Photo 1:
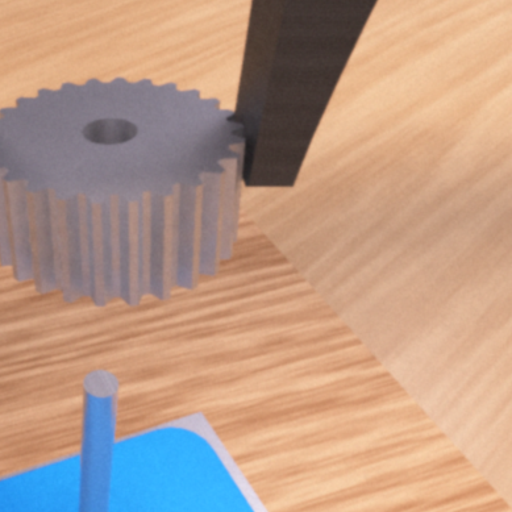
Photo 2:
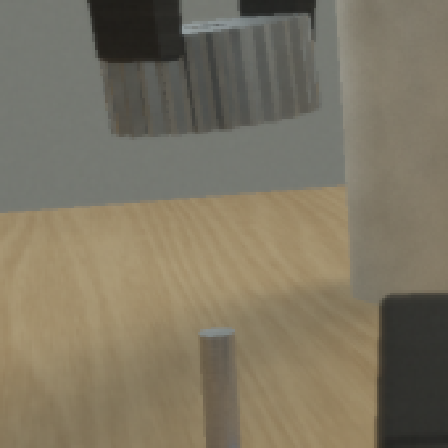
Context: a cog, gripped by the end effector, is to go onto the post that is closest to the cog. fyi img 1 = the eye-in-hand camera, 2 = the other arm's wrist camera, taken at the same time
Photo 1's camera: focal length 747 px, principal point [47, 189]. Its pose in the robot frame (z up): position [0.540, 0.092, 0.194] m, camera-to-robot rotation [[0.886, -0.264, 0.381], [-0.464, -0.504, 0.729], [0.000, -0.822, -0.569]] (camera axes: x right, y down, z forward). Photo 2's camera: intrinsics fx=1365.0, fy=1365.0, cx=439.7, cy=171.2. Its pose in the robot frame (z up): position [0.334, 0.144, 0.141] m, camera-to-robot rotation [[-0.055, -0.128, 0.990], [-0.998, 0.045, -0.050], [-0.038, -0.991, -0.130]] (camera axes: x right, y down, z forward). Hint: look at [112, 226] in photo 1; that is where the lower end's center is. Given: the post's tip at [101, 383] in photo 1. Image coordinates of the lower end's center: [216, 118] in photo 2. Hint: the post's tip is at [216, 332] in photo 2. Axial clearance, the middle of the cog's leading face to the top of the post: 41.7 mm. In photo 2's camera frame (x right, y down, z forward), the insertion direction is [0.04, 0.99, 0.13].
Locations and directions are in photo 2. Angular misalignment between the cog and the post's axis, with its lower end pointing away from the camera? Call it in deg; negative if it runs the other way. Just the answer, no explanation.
1.8
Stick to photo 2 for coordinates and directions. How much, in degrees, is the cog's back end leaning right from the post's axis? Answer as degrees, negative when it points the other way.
-4.3
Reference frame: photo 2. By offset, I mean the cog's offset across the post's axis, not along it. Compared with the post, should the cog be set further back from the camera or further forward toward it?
Further back
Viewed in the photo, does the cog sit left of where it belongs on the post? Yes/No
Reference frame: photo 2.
No
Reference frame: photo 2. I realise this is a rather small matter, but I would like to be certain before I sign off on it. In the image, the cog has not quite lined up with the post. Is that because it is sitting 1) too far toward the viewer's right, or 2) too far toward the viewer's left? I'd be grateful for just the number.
1
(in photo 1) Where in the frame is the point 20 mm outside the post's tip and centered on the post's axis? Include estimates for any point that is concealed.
[105, 309]
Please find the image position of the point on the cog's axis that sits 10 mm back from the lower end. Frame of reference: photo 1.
[110, 173]
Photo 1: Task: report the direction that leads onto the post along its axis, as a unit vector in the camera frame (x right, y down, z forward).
[0.00, 0.82, 0.57]
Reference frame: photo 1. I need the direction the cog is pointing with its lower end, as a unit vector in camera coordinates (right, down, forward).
[0.07, 0.85, 0.53]
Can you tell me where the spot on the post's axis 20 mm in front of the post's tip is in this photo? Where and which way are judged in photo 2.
[210, 230]
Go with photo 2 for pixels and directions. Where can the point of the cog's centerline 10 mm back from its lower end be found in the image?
[209, 66]
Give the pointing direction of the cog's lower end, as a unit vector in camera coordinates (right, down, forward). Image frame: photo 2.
[0.11, 0.98, 0.17]
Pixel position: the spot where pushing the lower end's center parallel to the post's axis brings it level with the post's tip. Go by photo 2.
[229, 333]
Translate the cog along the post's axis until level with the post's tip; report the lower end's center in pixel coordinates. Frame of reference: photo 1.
[101, 395]
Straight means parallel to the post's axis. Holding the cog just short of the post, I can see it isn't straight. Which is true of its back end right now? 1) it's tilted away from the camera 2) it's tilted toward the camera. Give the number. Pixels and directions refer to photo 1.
1
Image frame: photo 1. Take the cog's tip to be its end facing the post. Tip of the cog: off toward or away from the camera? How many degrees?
Toward, 2.2°
